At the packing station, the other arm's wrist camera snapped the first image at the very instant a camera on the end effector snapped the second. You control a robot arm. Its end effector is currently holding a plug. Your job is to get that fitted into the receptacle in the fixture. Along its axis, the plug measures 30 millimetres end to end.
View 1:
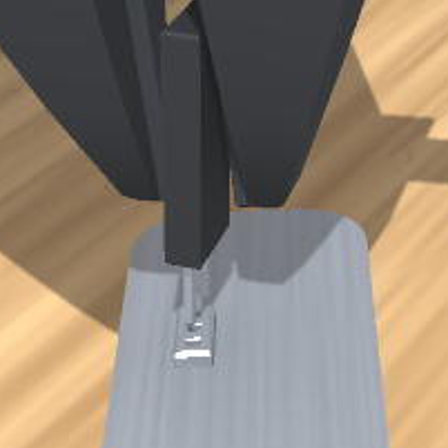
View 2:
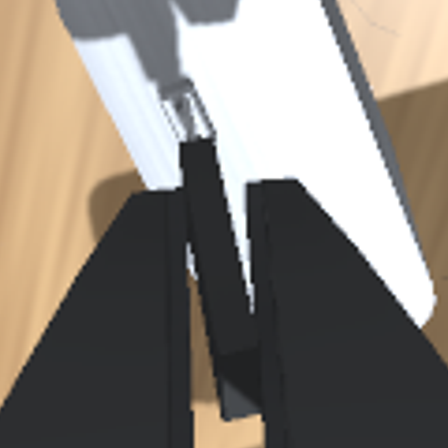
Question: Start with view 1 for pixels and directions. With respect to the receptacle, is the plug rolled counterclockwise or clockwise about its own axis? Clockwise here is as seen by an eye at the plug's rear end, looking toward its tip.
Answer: clockwise
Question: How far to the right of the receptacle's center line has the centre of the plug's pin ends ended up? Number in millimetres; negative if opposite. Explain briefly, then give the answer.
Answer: Tip at (197, 307), receptacle at (193, 327)
Gap along the axis ≈ 1.1 mm
Pushed straight in, it lands at (199, 317)
Its miss has a component of 6.3 px right
Scale that way ≈ 10.22 px/mm
Offset = 6.3 / 10.22 = 0.6 mm
So: 0.6
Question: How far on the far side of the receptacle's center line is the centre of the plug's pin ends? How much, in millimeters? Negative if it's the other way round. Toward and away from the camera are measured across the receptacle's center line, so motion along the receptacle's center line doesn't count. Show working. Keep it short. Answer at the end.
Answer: View 1: tip at (197, 307), receptacle at (193, 327)
View 2: tip at (186, 118), receptacle at (188, 123)
Let g be the gap along the axis, d the offset away from view 1's camera, and s the offset to the right in view 1
s ≈ 0.6 mm
In view 1 it looks 1.9 mm out along the axis: 0.84 g + 0.55 d = 1.9
In view 2 it looks -0.5 mm out along the axis: 0.72 g - 0.64 d - 0.25 s = -0.5
Solving: g = 1.1 mm, d = 1.8 mm
So: 1.8
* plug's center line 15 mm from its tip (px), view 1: (197, 170)
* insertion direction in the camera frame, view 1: [0.02, 0.79, 0.61]
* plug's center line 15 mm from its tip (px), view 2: (211, 237)
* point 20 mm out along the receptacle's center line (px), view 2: (203, 294)
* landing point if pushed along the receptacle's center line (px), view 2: (186, 110)
